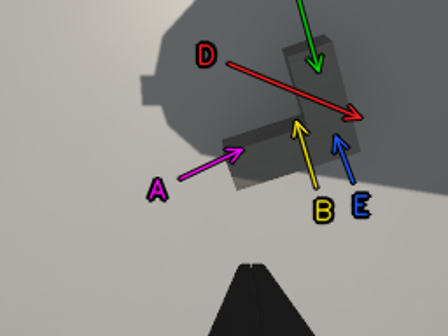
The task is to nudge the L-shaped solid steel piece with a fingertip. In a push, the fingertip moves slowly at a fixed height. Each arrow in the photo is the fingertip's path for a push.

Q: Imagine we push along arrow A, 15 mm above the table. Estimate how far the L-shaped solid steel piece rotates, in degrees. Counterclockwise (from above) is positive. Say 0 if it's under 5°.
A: 0
